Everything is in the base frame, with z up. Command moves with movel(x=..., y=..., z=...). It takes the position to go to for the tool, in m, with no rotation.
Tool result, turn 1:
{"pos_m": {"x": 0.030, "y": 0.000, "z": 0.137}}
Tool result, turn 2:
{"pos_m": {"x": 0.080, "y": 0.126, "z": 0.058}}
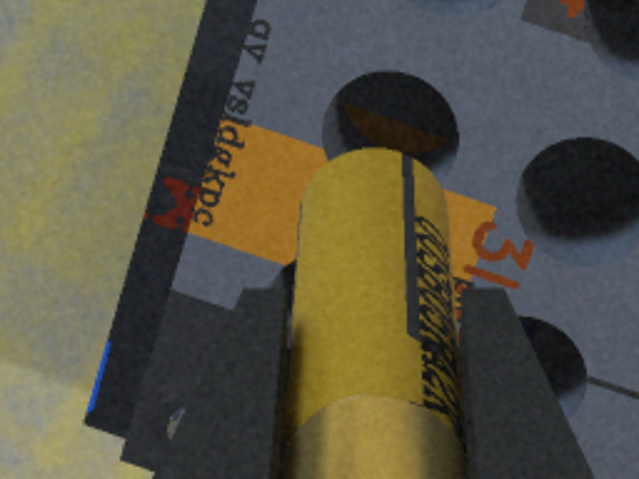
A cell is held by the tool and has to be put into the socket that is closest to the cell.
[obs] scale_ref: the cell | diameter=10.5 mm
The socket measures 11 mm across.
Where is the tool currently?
{"x": 0.080, "y": 0.126, "z": 0.058}
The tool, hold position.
movel(x=0.080, y=0.126, z=0.058)
